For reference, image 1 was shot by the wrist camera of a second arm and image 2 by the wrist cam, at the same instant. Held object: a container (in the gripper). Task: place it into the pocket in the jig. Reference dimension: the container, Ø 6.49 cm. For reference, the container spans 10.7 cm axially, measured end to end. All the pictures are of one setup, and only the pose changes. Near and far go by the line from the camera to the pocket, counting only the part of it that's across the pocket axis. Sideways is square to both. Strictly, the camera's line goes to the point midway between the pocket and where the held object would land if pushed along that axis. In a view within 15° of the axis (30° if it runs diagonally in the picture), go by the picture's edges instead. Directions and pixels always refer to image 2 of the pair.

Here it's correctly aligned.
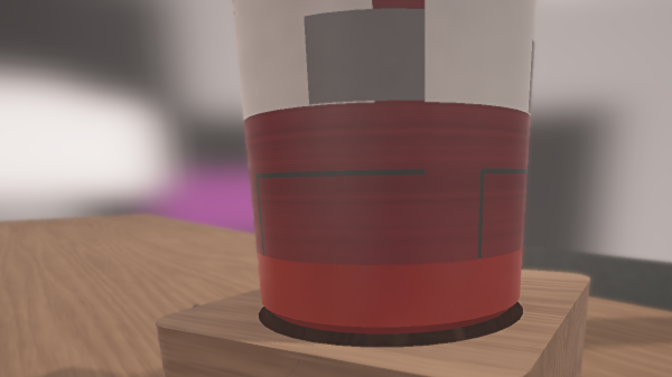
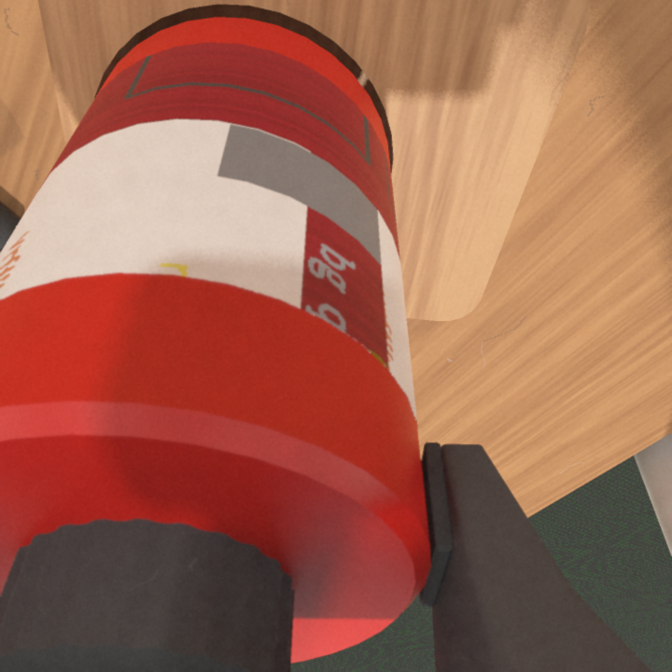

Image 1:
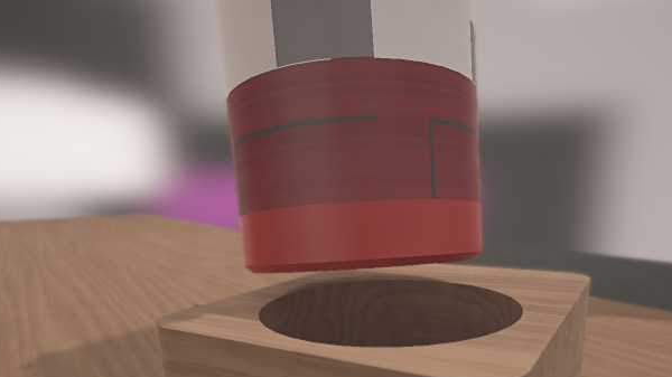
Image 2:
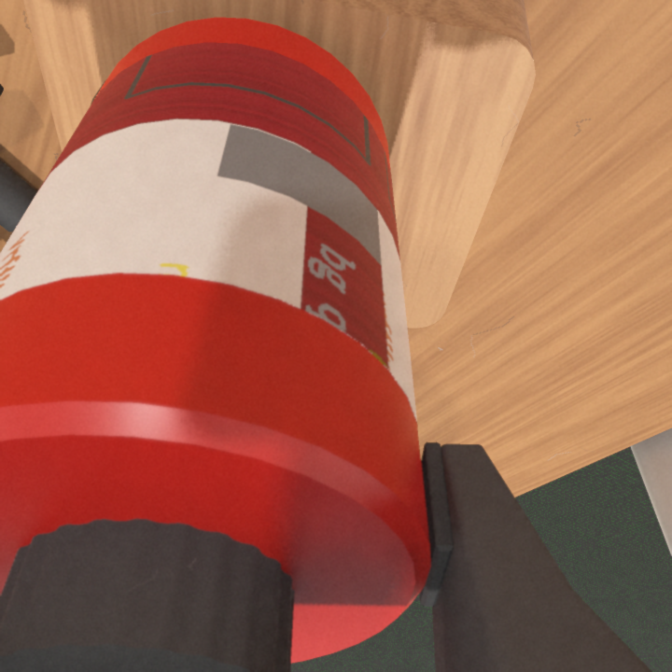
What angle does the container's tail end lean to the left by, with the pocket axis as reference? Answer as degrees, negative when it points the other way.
-4

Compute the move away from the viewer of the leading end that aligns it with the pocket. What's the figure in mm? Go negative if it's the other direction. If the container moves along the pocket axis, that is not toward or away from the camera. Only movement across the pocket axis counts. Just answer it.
13

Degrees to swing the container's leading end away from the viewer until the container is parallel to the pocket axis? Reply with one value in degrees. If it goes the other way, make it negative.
-7
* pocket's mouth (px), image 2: (221, 181)
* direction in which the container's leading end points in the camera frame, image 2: [0.01, -0.71, 0.70]

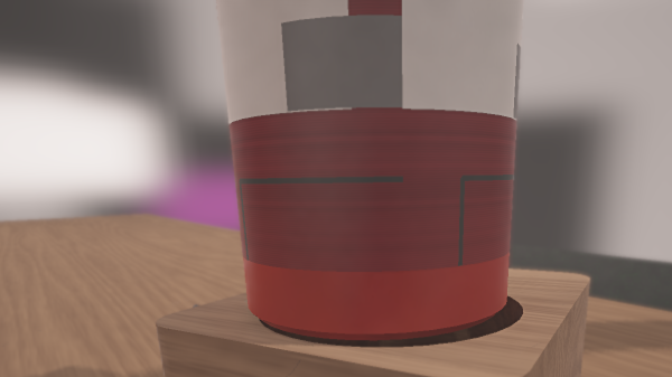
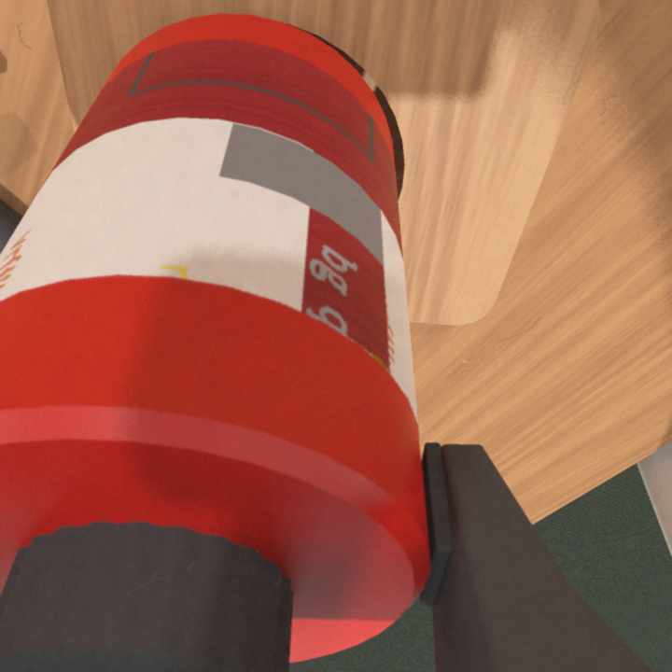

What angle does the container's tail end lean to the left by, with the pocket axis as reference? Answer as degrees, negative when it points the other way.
0

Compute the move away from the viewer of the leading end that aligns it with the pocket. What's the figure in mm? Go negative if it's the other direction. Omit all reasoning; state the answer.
2

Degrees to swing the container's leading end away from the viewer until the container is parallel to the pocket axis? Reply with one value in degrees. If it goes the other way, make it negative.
0
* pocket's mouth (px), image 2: (256, 173)
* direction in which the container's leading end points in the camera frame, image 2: [0.02, -0.72, 0.70]

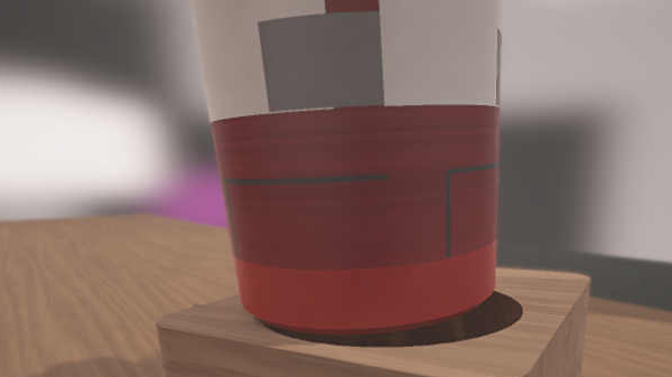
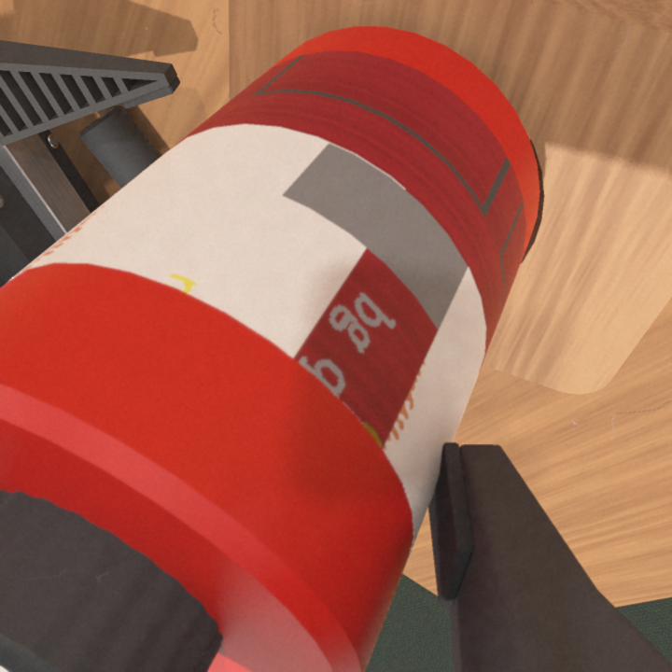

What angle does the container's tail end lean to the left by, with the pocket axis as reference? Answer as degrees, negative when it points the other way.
4

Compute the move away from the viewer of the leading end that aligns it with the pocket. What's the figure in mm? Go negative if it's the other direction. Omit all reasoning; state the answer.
6
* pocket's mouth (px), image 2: (389, 196)
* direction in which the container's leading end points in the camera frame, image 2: [0.41, -0.65, 0.64]
